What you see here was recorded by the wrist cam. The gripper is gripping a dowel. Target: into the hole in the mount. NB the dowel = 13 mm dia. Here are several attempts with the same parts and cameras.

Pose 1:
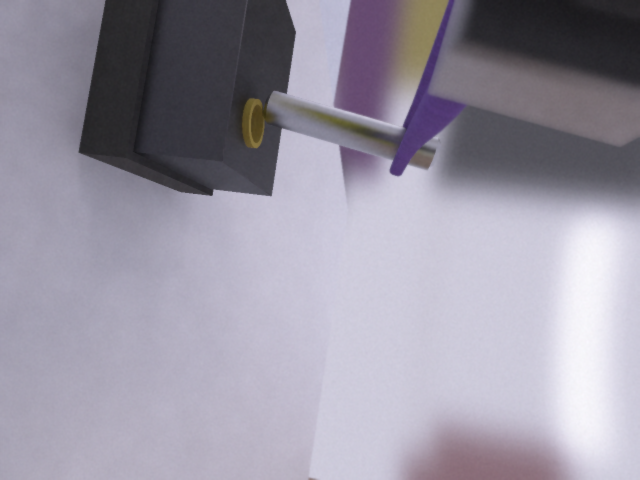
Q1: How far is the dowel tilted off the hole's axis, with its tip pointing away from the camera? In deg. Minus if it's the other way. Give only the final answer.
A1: -1

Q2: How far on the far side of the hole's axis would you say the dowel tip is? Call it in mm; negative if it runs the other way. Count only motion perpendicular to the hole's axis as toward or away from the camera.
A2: 8.7

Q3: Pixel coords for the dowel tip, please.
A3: (268, 106)

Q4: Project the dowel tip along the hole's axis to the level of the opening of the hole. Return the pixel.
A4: (265, 106)

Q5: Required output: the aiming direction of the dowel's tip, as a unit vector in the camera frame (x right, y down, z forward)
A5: [-0.95, -0.29, 0.06]

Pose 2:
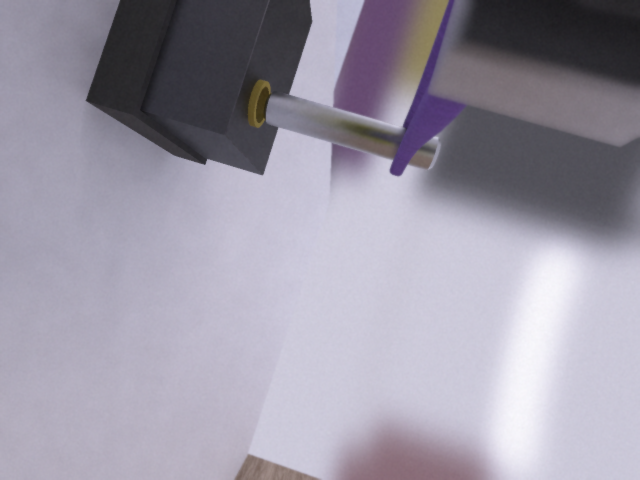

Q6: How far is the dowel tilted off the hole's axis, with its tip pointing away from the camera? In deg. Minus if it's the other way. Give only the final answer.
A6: 0

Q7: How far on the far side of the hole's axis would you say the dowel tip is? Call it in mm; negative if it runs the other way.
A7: 0.0

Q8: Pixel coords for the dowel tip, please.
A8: (268, 106)

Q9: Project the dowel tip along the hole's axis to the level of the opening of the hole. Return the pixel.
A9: (262, 105)

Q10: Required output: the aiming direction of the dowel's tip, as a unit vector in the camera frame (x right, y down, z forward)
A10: [-0.95, -0.29, 0.06]

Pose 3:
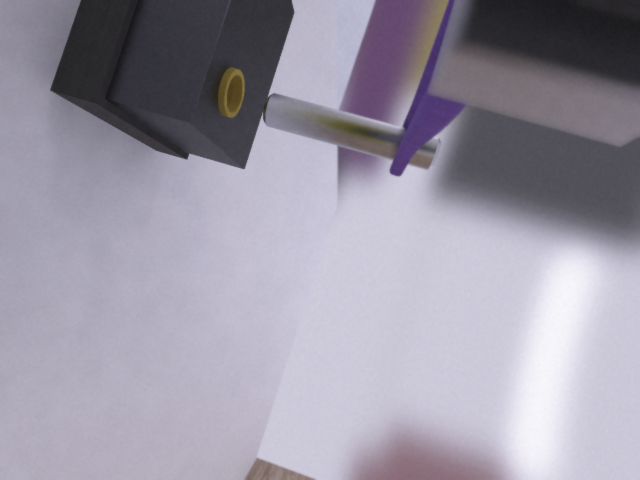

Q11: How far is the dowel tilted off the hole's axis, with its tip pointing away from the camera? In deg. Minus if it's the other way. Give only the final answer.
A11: -2

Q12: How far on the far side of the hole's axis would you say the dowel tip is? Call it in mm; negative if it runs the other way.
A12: 4.4

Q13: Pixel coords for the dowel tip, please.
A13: (267, 109)

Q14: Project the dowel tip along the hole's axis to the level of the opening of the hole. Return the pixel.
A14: (238, 101)

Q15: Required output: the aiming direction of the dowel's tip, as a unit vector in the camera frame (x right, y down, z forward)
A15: [-0.96, -0.28, 0.06]

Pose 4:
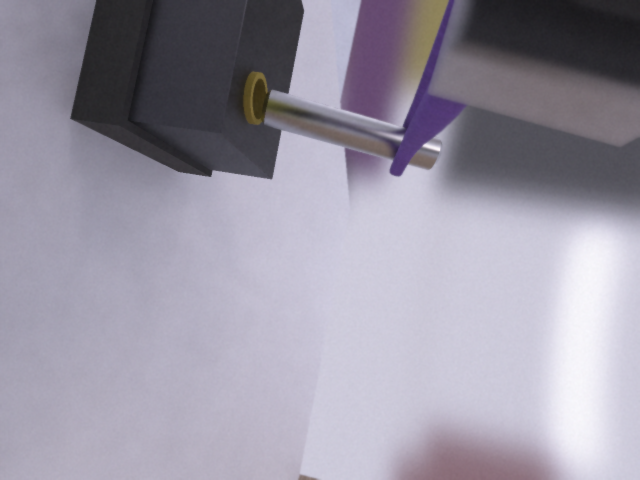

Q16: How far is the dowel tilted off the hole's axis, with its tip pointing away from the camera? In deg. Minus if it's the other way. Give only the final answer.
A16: -13

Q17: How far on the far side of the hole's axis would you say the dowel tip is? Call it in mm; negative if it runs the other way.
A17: 1.5

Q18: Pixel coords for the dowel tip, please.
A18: (264, 106)

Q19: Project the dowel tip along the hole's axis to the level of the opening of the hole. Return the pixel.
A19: (260, 106)

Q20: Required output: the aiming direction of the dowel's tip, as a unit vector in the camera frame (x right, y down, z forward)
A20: [-0.96, -0.23, -0.13]

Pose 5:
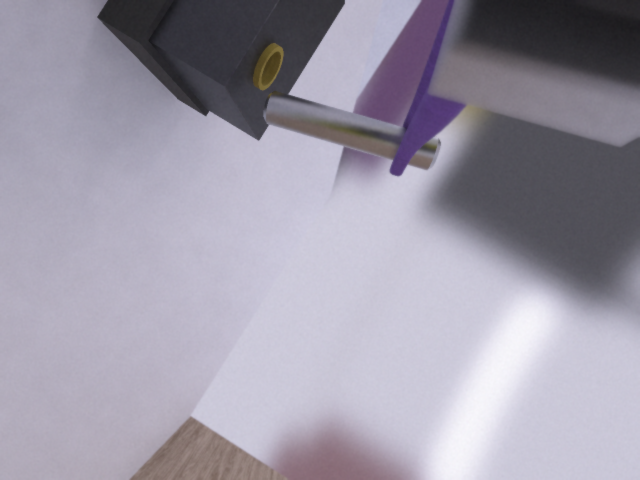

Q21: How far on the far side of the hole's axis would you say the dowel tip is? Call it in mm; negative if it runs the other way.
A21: -4.1

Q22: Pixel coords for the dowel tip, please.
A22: (268, 106)

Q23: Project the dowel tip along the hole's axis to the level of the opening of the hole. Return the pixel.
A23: (253, 97)

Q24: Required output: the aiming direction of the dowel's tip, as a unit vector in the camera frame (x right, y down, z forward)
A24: [-0.95, -0.29, 0.06]

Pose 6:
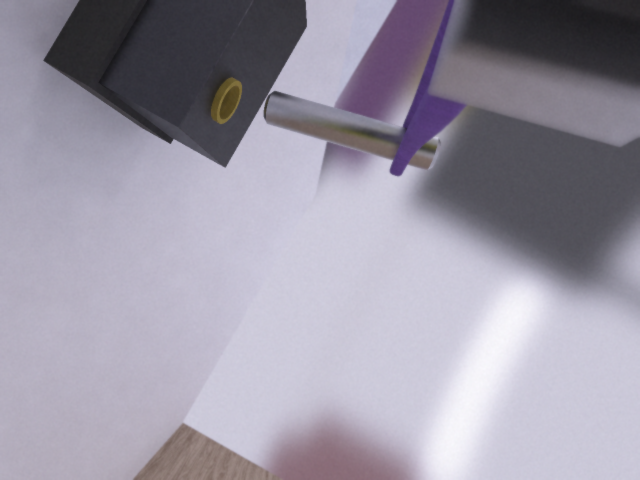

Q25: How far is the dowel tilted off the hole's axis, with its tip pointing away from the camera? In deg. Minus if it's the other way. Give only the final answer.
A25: 1

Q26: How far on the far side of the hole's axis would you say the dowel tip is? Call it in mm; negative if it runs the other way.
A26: 2.5

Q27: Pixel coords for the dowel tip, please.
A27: (268, 106)

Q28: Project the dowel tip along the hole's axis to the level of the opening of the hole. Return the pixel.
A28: (238, 90)

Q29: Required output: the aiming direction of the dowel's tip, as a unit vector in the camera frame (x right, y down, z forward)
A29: [-0.95, -0.29, 0.06]

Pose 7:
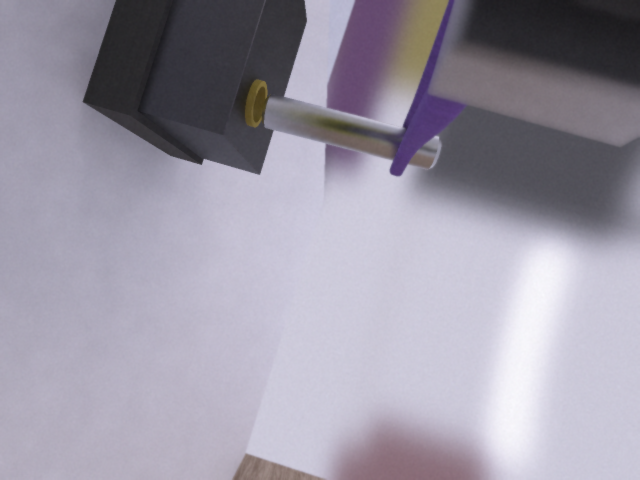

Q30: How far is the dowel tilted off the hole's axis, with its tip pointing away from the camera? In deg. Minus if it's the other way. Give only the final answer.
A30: -3

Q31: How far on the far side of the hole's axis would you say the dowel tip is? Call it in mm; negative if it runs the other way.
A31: -4.1

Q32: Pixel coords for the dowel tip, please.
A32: (265, 110)

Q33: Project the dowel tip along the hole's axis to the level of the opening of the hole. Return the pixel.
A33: (255, 107)

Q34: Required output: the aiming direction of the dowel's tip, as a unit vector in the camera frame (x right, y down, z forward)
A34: [-0.97, -0.25, 0.01]

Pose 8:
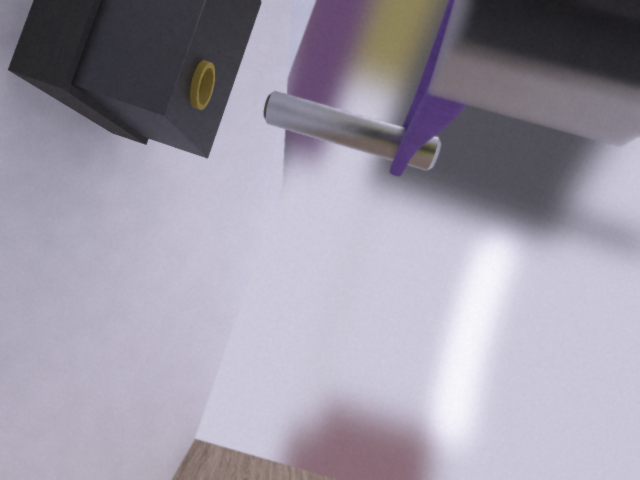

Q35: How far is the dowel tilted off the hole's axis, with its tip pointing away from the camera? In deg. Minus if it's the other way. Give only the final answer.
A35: 7

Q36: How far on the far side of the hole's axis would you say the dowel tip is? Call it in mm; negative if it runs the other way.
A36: 1.6

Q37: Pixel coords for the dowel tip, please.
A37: (268, 106)

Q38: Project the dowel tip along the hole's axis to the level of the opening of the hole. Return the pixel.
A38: (207, 85)

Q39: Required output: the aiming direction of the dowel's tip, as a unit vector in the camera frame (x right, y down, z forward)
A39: [-0.95, -0.29, 0.06]
